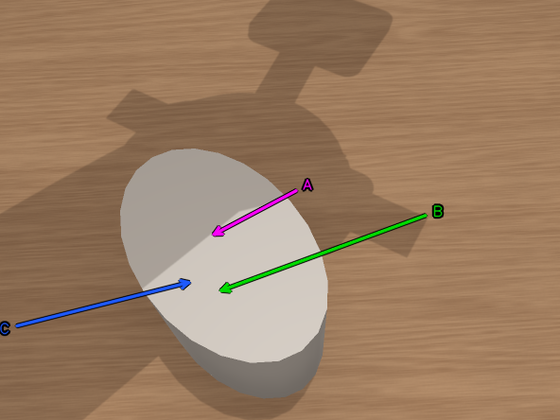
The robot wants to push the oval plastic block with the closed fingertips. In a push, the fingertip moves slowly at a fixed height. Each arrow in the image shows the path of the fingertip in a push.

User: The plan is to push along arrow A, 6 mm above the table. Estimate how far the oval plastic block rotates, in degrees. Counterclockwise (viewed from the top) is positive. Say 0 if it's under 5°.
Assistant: 27
